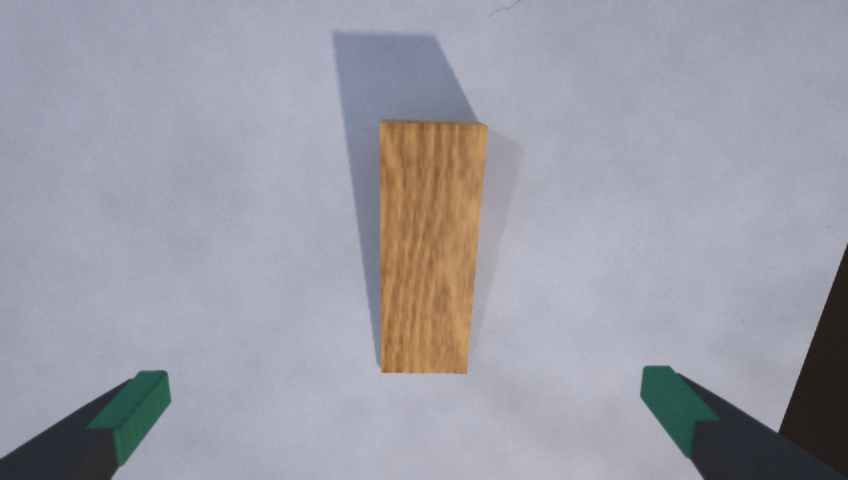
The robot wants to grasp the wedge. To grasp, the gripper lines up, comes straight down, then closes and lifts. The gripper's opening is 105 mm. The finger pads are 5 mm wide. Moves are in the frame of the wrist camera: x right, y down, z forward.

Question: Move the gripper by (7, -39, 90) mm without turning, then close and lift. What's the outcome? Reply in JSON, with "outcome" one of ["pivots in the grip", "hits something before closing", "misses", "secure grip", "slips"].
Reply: {"outcome": "secure grip"}

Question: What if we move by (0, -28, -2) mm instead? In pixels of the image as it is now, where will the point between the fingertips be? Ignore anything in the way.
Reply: (408, 259)

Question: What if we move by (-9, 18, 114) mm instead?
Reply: (393, 358)
